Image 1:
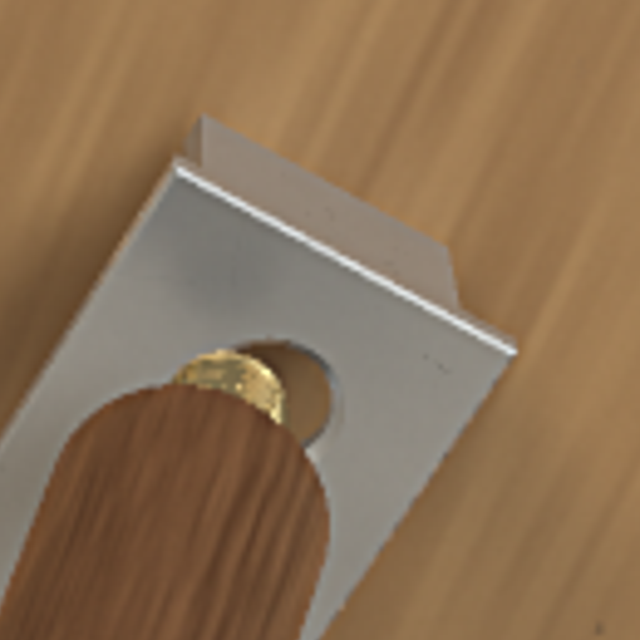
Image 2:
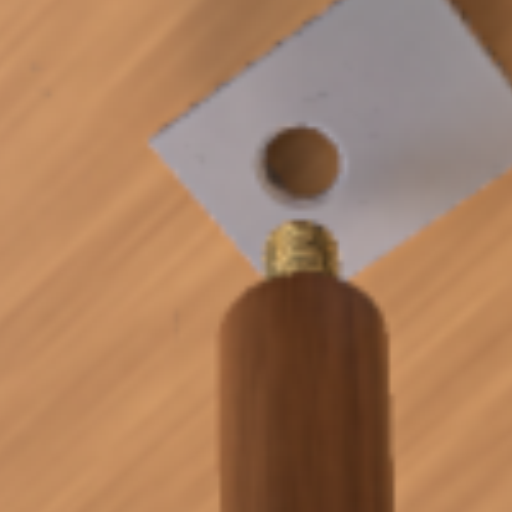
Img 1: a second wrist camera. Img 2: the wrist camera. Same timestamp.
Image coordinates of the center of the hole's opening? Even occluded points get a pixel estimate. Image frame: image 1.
(268, 408)
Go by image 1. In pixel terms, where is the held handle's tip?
(226, 409)
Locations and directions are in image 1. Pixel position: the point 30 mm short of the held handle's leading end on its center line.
(167, 574)
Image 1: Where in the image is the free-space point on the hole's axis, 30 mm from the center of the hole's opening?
(276, 602)
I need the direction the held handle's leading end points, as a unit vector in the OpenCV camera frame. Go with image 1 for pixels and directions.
[0.17, -0.20, 0.96]
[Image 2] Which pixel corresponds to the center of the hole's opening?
(301, 165)
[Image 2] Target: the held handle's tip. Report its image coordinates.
(300, 250)
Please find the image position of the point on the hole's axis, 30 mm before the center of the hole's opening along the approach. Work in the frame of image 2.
(280, 253)
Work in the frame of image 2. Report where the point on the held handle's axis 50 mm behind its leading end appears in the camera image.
(307, 507)
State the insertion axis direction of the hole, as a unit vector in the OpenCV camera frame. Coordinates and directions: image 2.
[-0.02, -0.37, 0.93]
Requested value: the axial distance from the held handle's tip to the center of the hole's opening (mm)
12 mm
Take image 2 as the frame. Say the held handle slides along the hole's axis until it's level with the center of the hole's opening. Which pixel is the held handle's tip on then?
(308, 214)
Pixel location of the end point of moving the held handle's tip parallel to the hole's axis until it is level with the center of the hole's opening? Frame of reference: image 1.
(226, 338)
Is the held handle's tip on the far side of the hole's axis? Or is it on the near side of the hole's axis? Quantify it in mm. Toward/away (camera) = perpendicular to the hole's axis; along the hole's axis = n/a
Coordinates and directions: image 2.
Far side, 7 mm
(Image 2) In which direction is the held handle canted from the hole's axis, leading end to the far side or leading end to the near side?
Near side
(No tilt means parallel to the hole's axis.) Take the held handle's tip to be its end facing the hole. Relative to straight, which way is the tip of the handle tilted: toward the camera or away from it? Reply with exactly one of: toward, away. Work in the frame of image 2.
toward
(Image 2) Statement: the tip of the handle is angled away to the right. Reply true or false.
false
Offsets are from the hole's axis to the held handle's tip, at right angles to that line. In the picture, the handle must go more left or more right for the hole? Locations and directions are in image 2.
More left
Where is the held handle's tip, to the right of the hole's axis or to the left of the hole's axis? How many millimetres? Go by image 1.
Left, 3 mm
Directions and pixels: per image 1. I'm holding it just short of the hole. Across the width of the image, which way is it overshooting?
To the left.
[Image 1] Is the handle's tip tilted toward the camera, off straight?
No.
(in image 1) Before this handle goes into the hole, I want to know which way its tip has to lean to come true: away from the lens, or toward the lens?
Toward the lens
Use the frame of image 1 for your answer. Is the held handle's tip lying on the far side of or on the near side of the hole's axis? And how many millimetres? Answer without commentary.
Near side, 6 mm
